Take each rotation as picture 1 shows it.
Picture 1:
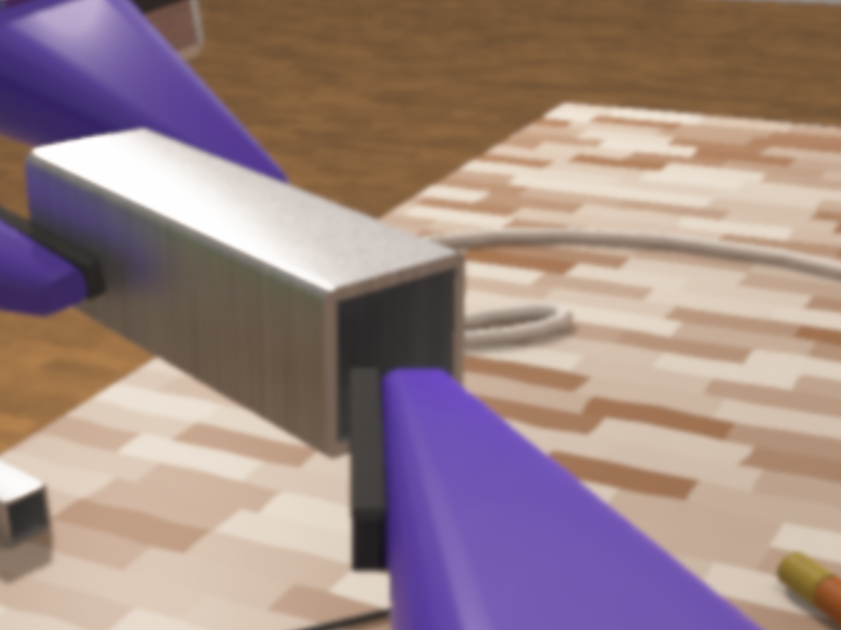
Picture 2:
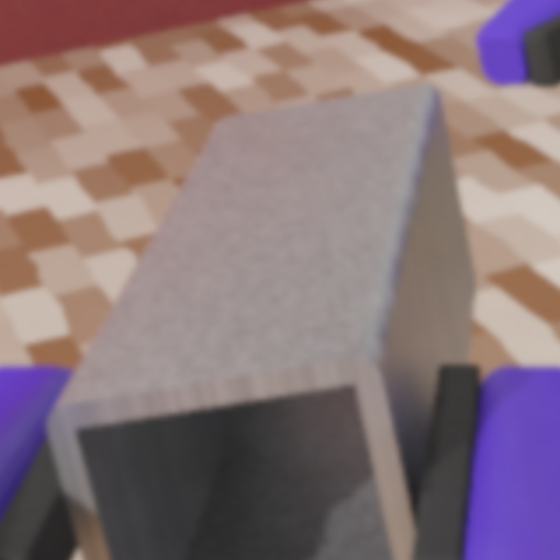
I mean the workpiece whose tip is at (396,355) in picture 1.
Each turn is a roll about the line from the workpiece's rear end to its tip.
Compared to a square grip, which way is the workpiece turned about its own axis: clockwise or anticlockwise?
clockwise
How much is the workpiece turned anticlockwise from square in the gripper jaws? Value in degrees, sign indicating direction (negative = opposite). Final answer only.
-10
